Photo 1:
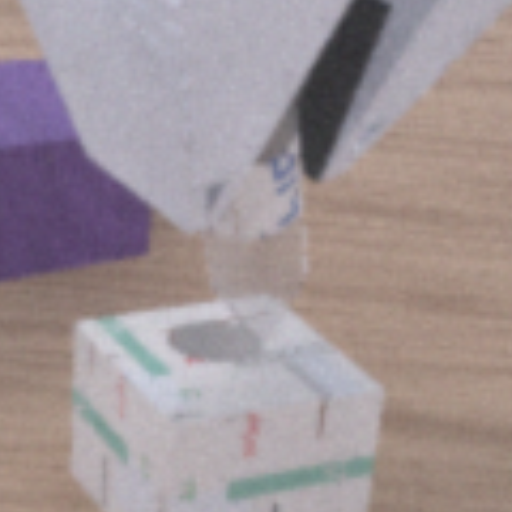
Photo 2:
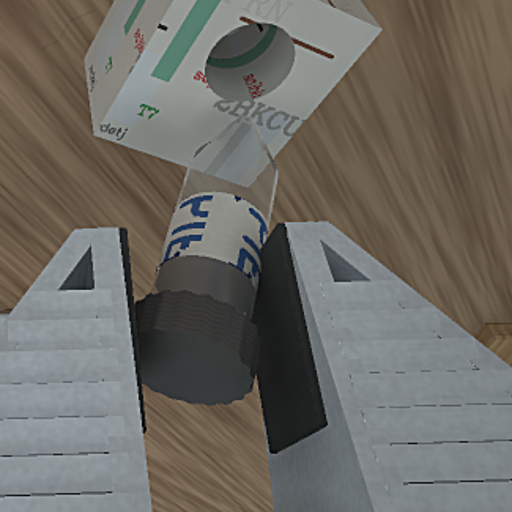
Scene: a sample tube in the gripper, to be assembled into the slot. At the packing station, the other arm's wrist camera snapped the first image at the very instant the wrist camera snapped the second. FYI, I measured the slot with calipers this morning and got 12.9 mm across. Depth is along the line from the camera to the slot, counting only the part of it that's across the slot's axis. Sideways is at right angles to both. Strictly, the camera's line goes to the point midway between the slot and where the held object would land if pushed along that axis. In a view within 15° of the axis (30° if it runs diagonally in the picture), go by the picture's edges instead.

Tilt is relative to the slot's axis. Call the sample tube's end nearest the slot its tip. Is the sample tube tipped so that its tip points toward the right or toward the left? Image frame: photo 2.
Its tip points toward the right.

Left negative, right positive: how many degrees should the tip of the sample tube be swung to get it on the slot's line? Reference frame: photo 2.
-21°

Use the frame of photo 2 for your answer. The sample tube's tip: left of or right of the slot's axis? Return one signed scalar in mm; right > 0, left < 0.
-3.8

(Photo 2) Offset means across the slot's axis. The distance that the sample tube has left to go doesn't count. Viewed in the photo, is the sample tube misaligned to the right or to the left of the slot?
Left

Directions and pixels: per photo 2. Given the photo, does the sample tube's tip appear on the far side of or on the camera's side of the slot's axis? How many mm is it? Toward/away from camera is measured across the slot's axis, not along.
Far side, 6.9 mm
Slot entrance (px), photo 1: [214, 341]
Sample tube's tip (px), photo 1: [264, 335]
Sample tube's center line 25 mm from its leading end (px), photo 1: [248, 181]
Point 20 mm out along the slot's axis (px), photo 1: [226, 195]
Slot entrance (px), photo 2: [249, 64]
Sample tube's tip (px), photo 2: [244, 123]
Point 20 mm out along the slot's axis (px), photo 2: [288, 149]
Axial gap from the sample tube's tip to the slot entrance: 3.5 mm
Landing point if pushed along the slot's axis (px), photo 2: [239, 109]
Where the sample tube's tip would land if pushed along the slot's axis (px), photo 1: [261, 359]
